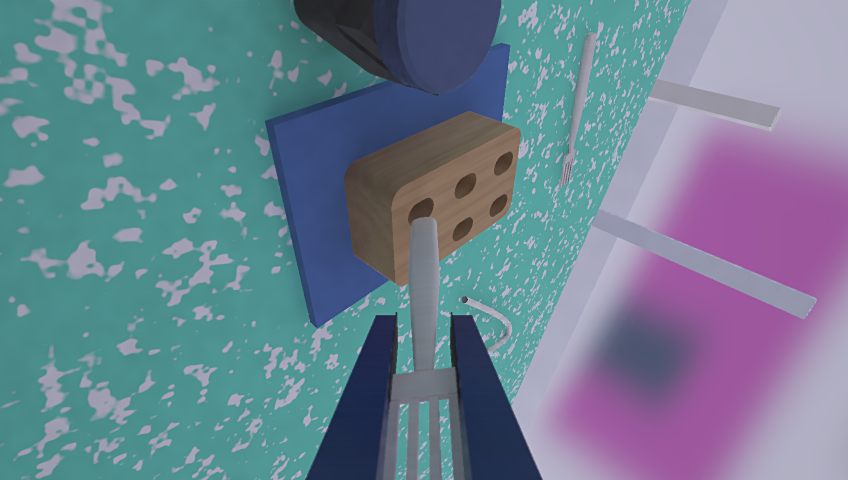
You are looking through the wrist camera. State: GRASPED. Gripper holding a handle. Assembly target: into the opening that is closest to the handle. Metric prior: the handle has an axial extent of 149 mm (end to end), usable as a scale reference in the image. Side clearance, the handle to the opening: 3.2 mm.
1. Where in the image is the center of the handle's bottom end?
(423, 221)
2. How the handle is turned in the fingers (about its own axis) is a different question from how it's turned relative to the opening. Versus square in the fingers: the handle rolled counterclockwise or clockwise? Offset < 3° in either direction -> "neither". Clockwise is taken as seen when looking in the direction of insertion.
Counterclockwise
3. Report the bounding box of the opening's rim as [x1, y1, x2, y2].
[408, 197, 433, 226]
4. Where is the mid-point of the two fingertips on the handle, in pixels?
(424, 327)
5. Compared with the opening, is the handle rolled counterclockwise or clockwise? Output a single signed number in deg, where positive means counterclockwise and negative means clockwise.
4
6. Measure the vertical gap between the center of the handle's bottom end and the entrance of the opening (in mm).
5.8
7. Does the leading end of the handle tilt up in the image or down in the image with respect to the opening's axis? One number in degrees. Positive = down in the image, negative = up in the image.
-20
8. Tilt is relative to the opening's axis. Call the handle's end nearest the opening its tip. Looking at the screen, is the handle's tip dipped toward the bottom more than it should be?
No
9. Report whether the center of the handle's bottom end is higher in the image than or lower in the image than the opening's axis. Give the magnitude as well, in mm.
3.5 mm lower
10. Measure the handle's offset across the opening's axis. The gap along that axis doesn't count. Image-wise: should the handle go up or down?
Up
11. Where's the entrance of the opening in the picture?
(421, 212)
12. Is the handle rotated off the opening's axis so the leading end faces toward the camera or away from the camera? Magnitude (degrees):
44° away
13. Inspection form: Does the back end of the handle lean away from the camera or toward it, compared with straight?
The back end leans 44° toward the camera.
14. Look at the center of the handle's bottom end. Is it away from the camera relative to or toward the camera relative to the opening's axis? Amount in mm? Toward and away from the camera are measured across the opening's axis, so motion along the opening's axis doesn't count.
2.1 mm toward
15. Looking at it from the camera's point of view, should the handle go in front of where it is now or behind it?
behind
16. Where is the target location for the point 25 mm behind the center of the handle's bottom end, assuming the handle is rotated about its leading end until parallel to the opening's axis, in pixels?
(461, 242)
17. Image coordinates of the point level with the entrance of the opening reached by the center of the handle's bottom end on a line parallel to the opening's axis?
(415, 216)
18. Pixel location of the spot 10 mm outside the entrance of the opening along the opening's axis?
(435, 219)
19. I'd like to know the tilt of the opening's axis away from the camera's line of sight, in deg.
55
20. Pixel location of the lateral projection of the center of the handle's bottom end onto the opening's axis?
(429, 216)
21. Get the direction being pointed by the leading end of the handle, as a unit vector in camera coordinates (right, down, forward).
[0.00, -0.44, 0.90]
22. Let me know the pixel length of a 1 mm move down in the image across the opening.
1.9
